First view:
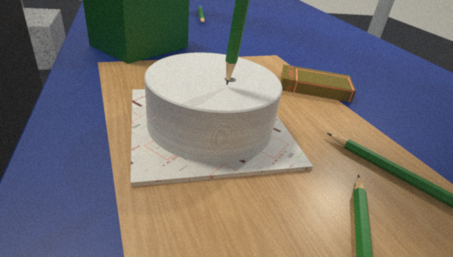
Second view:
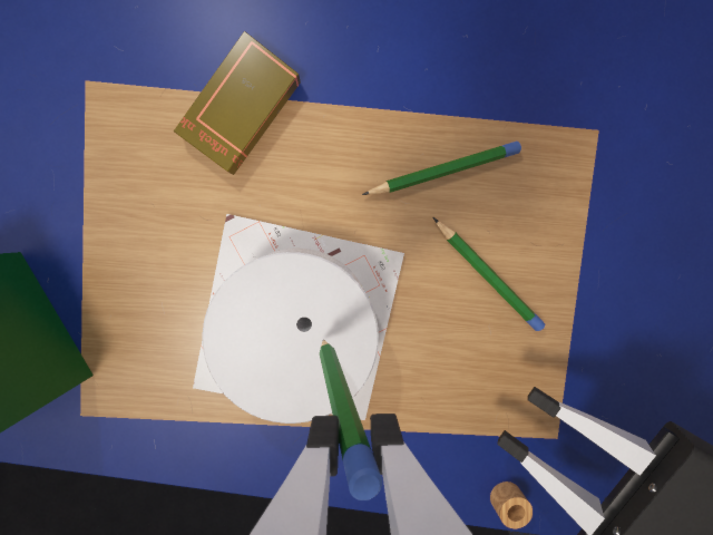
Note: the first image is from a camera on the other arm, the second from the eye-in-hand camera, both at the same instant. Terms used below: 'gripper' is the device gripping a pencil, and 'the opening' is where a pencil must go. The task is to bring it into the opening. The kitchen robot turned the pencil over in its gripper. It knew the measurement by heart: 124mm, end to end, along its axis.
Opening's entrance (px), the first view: (230, 79)
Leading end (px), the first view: (226, 84)
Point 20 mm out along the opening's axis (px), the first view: (233, 56)
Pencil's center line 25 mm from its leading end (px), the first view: (232, 55)
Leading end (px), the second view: (323, 339)
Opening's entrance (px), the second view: (304, 324)
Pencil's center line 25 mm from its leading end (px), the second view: (327, 354)
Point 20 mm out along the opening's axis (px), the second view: (301, 334)
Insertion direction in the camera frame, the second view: [-0.04, -0.08, 1.00]
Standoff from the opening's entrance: 2.0 mm
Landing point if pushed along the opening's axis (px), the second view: (323, 338)
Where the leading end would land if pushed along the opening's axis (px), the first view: (226, 87)

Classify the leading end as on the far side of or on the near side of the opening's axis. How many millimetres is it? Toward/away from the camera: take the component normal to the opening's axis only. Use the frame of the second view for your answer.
Far side, 7.3 mm

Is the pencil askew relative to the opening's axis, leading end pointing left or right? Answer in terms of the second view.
Left

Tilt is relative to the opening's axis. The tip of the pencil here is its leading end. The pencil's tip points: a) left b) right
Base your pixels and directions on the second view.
a

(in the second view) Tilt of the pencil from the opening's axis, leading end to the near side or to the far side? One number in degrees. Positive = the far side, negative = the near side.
+1

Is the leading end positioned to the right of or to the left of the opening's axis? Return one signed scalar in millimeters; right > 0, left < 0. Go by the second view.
+13.7

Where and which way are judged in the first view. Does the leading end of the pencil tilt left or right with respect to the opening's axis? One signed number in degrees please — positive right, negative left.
-3

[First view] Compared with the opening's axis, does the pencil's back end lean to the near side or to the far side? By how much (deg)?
Near side, 6°

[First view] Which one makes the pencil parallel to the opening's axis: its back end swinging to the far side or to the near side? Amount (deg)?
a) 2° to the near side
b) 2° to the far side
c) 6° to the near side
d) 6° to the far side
d

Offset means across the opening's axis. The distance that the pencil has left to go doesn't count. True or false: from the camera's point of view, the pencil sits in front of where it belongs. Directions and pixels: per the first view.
True

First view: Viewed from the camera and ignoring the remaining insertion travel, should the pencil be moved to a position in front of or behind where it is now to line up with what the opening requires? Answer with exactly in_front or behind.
behind
